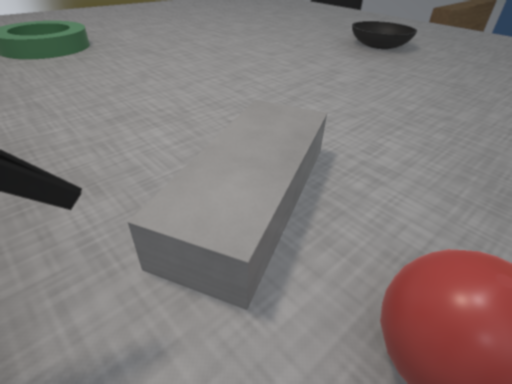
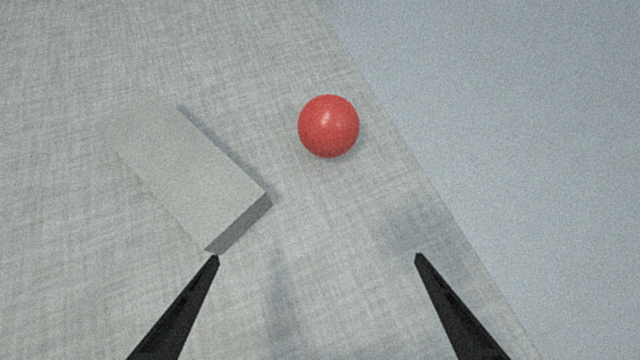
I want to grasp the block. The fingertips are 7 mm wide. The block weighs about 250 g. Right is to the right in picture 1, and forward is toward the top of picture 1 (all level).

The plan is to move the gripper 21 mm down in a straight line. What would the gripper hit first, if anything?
Nothing
